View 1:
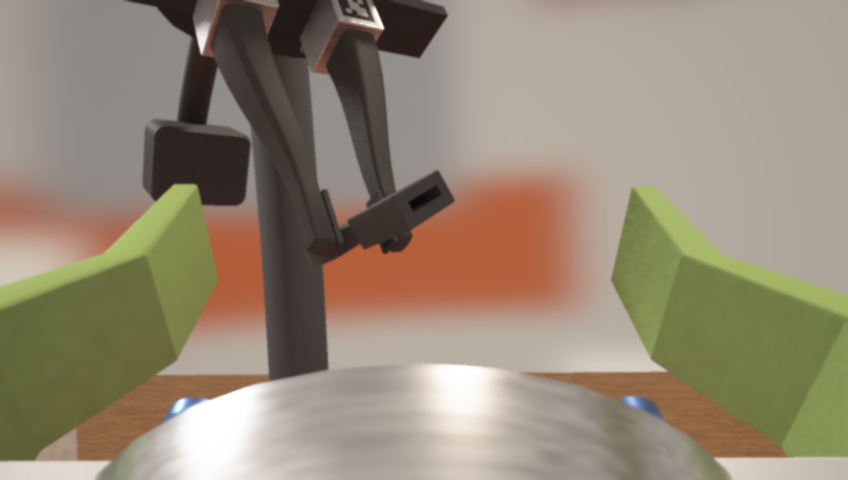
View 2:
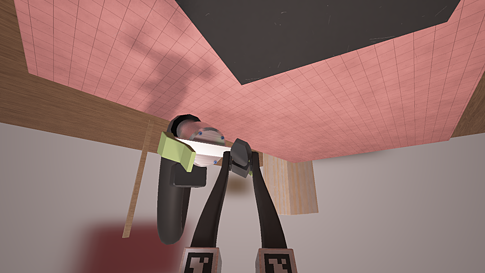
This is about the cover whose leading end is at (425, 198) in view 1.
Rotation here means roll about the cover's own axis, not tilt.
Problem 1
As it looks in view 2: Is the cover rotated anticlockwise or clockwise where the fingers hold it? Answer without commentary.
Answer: Clockwise
